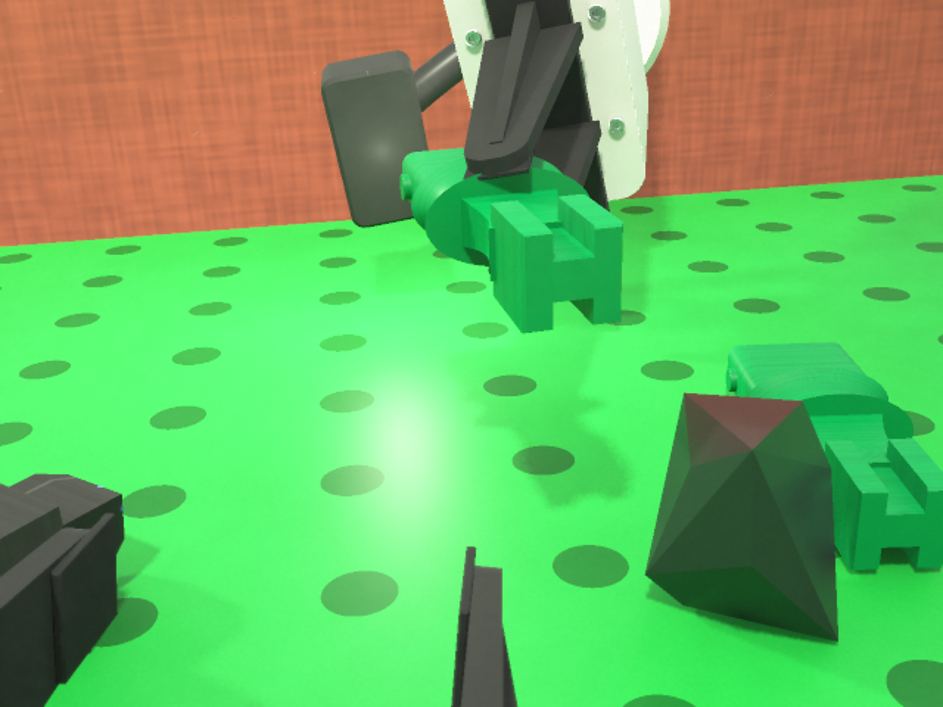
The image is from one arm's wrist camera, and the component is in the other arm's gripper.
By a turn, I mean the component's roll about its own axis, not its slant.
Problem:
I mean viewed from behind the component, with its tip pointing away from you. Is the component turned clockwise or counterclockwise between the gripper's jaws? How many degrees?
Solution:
14° counterclockwise
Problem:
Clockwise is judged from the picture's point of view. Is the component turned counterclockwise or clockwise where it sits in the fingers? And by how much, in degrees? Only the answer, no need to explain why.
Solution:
14° clockwise
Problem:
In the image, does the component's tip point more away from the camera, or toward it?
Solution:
toward
